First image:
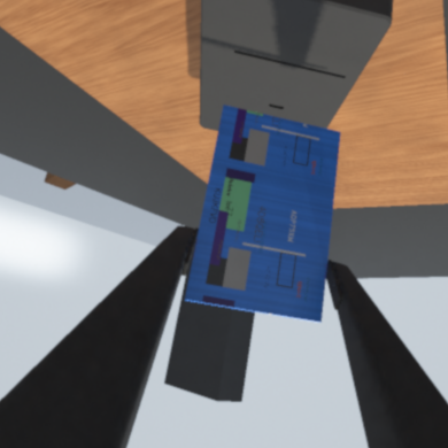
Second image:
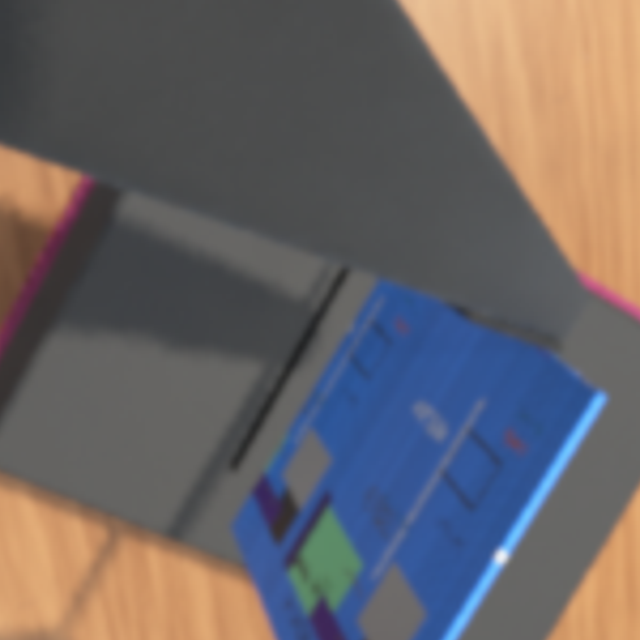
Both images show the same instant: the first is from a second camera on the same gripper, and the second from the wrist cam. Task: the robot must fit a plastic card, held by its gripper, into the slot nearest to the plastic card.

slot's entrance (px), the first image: (290, 64)
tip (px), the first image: (283, 118)
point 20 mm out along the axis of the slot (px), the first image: (285, 100)
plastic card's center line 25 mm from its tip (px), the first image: (275, 169)
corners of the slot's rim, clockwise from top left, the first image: (235, 50), (344, 75), (343, 78), (235, 53)
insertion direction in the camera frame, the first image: [0.15, -0.95, 0.26]
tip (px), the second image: (319, 383)
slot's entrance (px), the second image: (305, 340)
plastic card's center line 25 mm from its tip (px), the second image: (352, 432)
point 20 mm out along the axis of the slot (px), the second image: (327, 371)
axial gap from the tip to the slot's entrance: 32.5 mm
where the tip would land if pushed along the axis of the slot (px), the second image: (284, 331)
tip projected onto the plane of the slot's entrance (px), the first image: (291, 58)
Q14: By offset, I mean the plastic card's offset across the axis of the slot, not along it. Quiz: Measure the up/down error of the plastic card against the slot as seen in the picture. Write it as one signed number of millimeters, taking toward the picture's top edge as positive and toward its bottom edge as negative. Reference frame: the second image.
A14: +2.0 mm
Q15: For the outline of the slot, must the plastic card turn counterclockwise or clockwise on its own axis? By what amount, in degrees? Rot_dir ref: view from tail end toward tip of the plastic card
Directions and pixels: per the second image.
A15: 1 degree counterclockwise
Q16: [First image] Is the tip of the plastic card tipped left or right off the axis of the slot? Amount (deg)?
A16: 0 degrees
